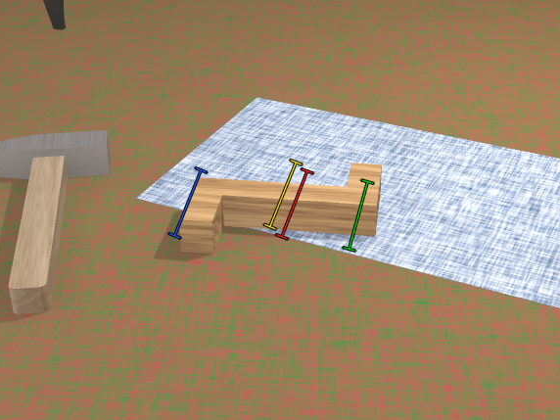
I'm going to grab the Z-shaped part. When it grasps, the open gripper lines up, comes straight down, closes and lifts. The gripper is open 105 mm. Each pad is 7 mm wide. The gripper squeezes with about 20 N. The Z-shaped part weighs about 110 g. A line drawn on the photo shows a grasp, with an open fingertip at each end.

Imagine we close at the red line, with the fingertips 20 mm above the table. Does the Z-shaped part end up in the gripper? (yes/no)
yes
